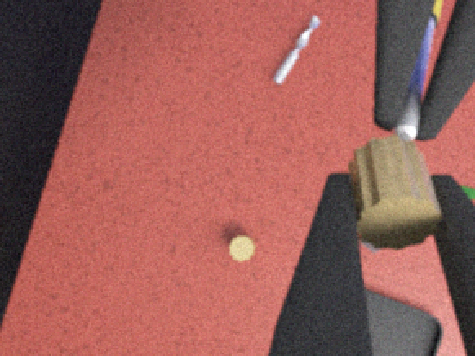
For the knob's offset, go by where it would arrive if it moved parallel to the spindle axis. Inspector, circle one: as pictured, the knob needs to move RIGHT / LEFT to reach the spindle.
Right

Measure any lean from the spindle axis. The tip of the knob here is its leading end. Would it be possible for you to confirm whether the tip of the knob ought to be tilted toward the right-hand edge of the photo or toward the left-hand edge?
It ought to be tilted toward the right-hand edge.

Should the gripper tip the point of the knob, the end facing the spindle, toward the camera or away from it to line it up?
Toward the camera

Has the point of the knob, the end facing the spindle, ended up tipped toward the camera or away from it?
Away from it

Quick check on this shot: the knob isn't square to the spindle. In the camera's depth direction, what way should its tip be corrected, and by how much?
Toward the camera, 6°

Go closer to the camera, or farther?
Farther.

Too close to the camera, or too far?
Too close.
